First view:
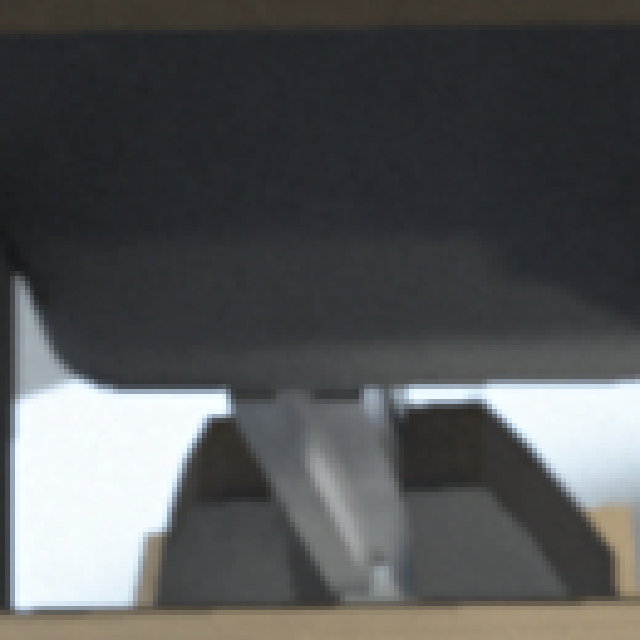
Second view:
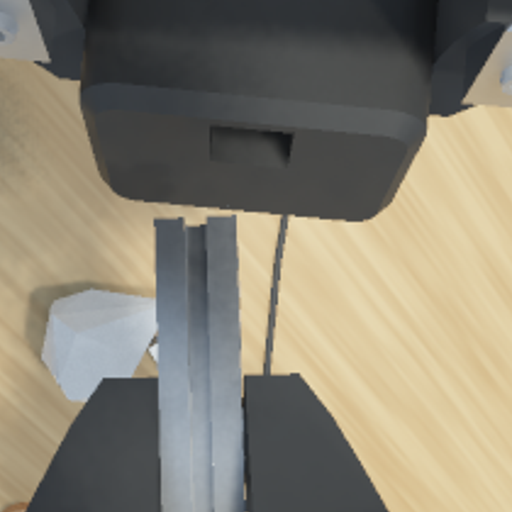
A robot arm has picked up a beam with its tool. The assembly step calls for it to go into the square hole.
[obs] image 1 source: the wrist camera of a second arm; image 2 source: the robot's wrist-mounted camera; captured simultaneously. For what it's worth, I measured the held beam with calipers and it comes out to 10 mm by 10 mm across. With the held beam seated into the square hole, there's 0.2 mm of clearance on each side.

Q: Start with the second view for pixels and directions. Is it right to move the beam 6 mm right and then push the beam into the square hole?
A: Not yet. Tilt the beam's rear end 7 degrees left, pivoting on its tip. Roll it 4 degrees clockwise, as seen from its rear end. Then make that move, and push it straight in.
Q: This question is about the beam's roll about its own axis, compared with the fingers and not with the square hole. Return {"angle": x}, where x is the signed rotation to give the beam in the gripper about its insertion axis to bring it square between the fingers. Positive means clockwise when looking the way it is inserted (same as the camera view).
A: {"angle": 4}
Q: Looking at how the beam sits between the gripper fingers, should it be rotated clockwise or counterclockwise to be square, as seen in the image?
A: Clockwise
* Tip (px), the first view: (298, 336)
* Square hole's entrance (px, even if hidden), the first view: (375, 275)
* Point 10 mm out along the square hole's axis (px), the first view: (376, 333)
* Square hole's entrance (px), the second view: (250, 147)
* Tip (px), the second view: (197, 231)
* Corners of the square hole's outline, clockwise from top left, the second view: (210, 125), (294, 133), (287, 168), (209, 160)
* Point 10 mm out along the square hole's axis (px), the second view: (243, 224)
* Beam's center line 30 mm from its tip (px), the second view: (204, 466)
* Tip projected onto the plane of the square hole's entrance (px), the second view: (206, 144)
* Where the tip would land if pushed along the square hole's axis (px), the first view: (291, 272)
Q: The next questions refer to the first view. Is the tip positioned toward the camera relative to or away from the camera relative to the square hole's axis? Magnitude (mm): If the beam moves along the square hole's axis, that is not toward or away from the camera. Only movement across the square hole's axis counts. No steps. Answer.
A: Away, 1 mm
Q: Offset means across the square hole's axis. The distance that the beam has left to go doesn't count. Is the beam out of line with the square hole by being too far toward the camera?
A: No
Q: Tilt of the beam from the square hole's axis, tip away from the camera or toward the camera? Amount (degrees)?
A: Away, 1 degree
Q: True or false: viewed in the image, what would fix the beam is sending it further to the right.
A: True
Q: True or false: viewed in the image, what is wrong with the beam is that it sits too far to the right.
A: False
